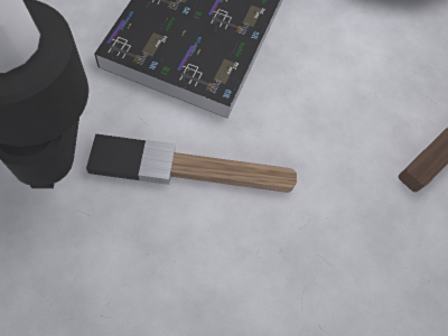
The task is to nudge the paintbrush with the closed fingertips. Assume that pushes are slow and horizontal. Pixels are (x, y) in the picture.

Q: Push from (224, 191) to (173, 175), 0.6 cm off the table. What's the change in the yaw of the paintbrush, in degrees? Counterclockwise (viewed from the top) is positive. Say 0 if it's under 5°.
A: 0
